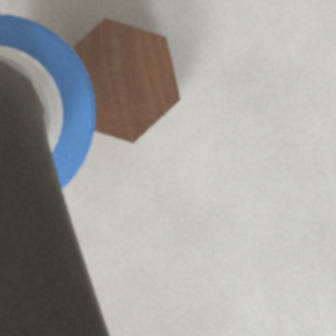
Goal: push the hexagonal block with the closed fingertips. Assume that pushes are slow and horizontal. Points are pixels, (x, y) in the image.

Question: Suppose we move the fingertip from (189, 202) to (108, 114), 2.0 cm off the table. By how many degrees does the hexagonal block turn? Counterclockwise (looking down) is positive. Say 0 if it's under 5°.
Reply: -31
